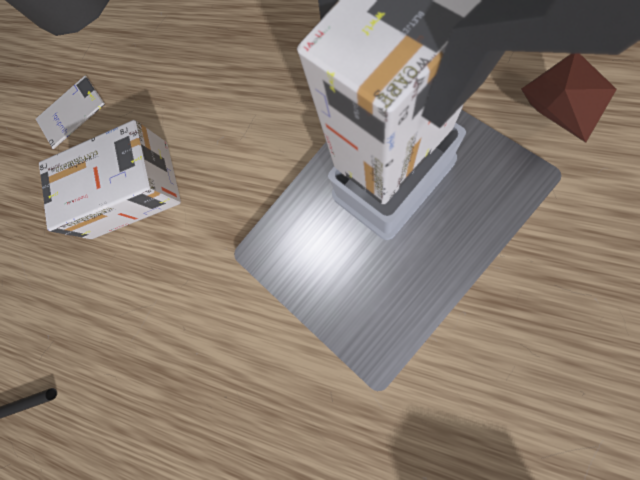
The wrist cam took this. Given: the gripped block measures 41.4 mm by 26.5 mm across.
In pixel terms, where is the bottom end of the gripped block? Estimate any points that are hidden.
[392, 147]
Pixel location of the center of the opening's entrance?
[394, 154]
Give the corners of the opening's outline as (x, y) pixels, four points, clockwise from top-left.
[400, 93], [461, 131], [388, 219], [331, 175]
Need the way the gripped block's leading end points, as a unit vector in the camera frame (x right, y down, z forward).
[0.18, 0.19, 0.97]
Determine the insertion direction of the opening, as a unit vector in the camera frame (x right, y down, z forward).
[0.19, 0.16, 0.97]
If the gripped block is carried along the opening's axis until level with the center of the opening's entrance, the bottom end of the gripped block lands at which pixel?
[392, 150]
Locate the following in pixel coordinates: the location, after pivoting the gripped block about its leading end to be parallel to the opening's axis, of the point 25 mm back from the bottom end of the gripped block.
[395, 111]
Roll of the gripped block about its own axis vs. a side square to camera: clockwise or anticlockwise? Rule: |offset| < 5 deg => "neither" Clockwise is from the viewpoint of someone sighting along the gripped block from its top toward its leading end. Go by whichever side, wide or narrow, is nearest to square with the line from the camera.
clockwise
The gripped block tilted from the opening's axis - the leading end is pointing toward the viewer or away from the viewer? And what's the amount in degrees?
2 deg toward
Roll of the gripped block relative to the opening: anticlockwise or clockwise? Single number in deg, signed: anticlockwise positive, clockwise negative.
-1
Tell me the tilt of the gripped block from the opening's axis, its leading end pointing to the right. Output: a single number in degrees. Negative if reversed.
0
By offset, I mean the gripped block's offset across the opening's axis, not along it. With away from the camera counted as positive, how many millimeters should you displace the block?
-2 mm
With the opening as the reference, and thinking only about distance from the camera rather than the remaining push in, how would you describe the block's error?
Further from the camera than the target
